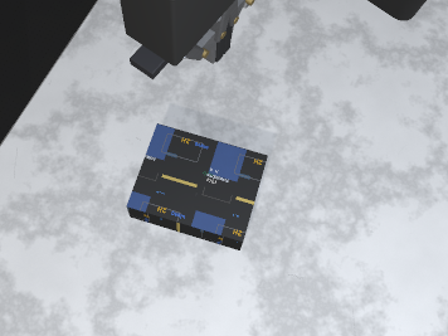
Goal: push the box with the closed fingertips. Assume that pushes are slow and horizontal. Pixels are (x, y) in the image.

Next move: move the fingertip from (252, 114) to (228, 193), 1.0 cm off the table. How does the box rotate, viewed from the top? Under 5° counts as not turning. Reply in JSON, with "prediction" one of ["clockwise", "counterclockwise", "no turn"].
{"prediction": "clockwise"}
